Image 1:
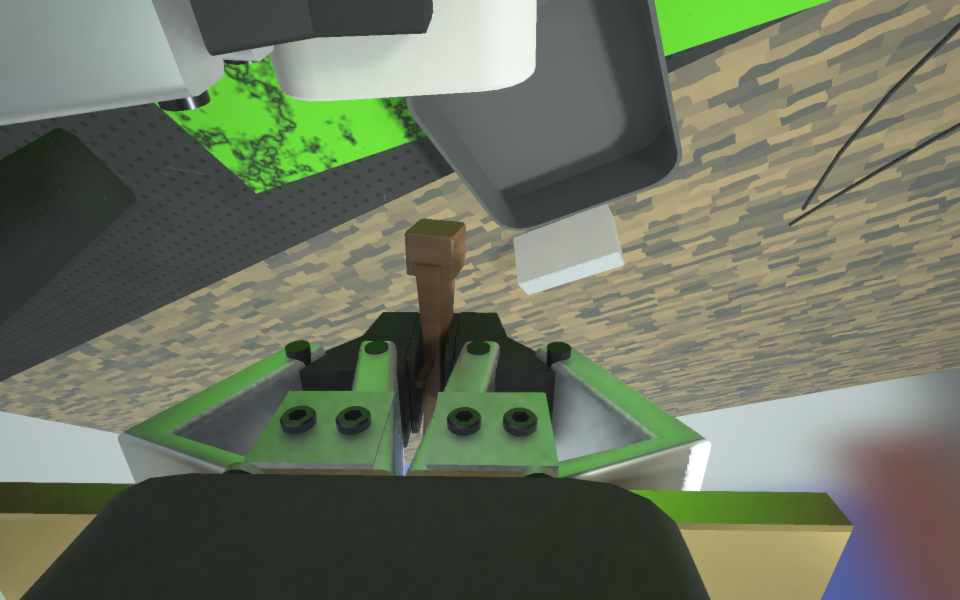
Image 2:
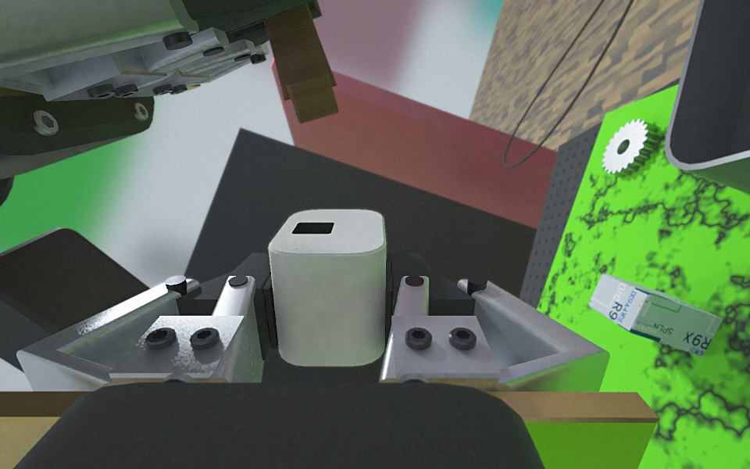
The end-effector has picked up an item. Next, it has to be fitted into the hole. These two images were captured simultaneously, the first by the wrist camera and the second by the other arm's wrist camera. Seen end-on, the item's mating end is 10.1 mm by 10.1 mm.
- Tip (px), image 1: [436, 227]
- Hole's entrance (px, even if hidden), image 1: [407, 77]
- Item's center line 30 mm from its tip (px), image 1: [438, 354]
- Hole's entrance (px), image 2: [313, 227]
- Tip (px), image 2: [318, 117]
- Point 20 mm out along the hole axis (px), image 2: [309, 153]
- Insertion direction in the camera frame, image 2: [0.00, 0.94, 0.34]
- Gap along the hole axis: 28.7 mm
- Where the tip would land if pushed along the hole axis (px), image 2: [323, 226]
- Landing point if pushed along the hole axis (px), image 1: [414, 72]
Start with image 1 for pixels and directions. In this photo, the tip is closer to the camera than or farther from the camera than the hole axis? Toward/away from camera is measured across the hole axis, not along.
Farther
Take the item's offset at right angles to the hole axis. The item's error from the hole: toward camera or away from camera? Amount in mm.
Away from camera, 2.3 mm.
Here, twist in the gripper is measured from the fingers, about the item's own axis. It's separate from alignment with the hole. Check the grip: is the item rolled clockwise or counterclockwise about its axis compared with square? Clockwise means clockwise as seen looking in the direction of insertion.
Counterclockwise
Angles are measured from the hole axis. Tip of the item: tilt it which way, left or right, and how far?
7° to the left
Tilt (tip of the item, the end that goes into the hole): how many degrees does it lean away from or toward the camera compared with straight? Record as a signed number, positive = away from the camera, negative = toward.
14°
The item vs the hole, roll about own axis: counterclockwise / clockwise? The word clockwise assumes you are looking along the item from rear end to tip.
Counterclockwise
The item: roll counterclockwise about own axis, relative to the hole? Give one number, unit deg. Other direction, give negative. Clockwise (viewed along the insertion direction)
13
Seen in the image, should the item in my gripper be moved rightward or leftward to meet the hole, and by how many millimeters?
Leftward, 1.3 mm
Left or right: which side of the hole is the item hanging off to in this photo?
right
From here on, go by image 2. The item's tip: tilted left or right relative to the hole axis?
Right
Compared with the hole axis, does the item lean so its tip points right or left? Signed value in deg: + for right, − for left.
15
